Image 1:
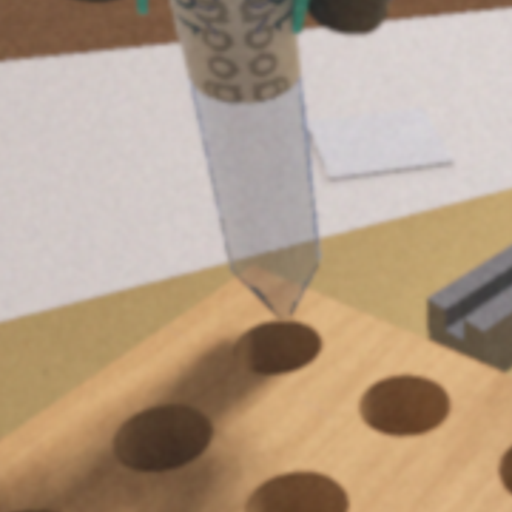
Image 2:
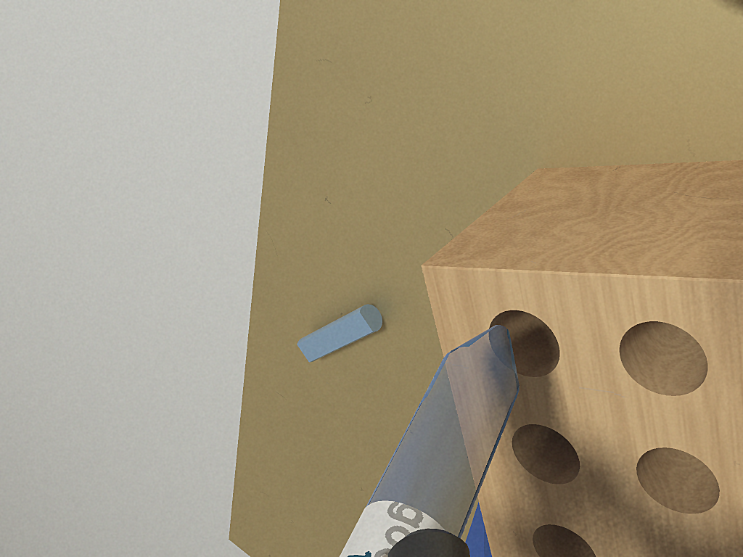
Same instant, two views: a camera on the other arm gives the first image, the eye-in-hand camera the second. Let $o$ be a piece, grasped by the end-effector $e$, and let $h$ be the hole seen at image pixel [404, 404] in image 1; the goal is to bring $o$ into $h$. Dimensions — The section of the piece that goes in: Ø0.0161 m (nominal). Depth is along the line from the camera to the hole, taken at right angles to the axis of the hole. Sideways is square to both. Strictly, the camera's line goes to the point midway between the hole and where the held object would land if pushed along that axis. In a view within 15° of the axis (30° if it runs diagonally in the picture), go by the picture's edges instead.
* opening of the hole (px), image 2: [662, 359]
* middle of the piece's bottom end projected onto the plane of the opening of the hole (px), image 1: [286, 328]
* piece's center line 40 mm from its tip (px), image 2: [434, 475]
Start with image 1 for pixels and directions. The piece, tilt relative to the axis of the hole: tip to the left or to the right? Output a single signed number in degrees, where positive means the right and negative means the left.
-0.7
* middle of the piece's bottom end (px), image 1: [283, 310]
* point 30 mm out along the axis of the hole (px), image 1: [397, 263]
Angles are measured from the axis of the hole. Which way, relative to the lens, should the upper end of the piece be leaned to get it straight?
Away from the lens
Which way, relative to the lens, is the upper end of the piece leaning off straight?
Toward the lens
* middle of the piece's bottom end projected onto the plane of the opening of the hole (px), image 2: [509, 322]
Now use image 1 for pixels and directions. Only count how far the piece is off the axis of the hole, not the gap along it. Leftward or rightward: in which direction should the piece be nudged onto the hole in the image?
Rightward
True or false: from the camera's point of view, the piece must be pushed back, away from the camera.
False
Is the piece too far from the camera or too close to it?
Too far from the camera, by 25.1 mm.
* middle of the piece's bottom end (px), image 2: [500, 332]
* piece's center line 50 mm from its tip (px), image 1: [247, 85]
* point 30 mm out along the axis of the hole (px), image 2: [605, 453]
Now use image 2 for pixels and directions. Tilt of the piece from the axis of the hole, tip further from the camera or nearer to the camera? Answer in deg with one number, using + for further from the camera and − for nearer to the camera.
-1.4
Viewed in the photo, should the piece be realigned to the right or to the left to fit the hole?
Right
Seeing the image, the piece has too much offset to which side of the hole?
The left
